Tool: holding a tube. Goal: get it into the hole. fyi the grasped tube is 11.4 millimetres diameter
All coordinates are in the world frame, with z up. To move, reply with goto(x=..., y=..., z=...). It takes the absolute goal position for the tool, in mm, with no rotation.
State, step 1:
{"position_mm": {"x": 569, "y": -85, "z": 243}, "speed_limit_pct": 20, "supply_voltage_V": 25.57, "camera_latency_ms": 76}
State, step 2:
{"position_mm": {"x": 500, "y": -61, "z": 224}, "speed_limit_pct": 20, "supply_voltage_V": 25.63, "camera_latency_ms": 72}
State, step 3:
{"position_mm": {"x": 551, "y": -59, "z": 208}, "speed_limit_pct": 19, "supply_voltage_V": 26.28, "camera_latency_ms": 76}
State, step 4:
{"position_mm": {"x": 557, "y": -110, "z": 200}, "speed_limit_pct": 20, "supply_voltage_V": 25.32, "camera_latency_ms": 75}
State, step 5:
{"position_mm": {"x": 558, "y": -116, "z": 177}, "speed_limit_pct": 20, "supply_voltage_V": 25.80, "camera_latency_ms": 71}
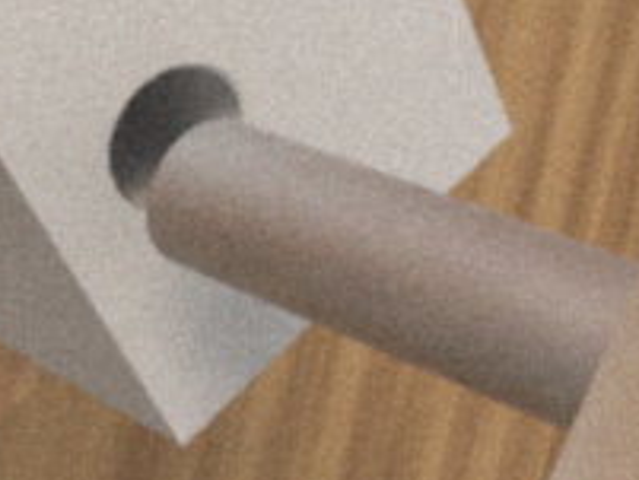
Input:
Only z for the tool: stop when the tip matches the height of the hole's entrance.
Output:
goto(x=558, y=-116, z=170)
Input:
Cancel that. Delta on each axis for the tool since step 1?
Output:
{"x": -11, "y": -31, "z": -66}
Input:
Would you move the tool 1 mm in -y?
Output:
goto(x=558, y=-117, z=177)
